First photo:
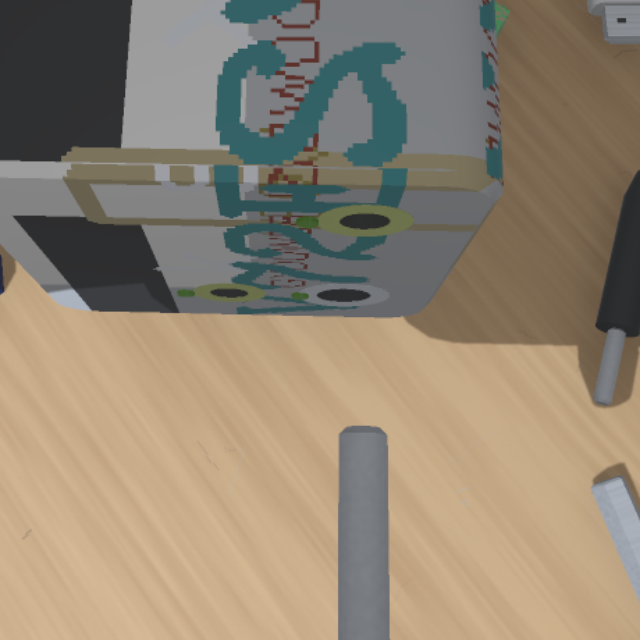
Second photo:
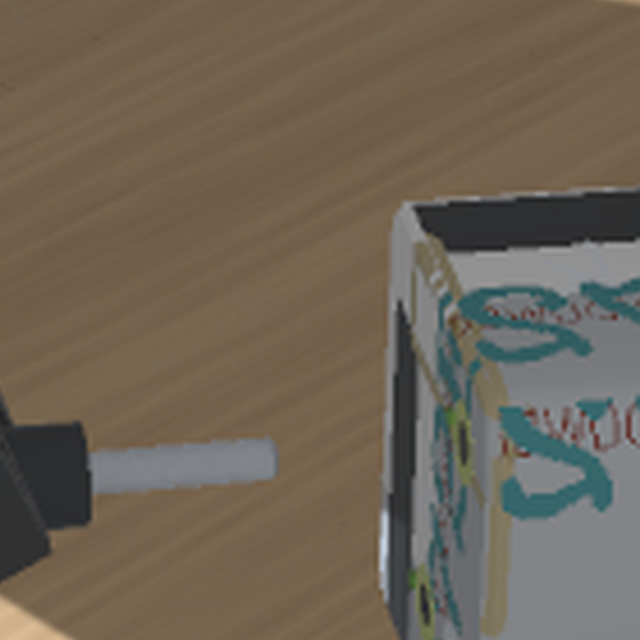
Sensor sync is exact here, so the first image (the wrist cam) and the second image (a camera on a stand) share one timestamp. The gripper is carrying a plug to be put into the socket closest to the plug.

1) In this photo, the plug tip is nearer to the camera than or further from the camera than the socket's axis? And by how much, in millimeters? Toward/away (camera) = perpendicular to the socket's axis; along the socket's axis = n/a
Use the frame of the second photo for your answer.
Further, 0.2 mm
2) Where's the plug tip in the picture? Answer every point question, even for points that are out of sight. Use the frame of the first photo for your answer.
(363, 427)
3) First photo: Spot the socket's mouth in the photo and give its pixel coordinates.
(364, 221)
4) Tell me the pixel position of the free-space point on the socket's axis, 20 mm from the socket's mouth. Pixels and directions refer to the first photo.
(365, 453)
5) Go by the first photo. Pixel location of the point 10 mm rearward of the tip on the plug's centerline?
(363, 555)
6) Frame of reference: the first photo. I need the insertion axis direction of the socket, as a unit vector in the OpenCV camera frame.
[0.03, -0.96, 0.28]
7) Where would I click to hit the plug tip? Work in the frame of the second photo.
(276, 458)
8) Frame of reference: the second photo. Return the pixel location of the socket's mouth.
(463, 443)
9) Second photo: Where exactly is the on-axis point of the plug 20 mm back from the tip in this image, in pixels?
(61, 476)
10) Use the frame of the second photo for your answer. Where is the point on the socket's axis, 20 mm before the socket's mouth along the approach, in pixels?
(254, 461)
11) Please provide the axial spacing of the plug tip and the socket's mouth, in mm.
17.9 mm
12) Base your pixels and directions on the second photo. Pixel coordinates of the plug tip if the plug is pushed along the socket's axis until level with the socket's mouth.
(462, 442)
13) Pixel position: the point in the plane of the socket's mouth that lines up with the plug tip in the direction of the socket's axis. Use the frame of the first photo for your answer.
(362, 221)
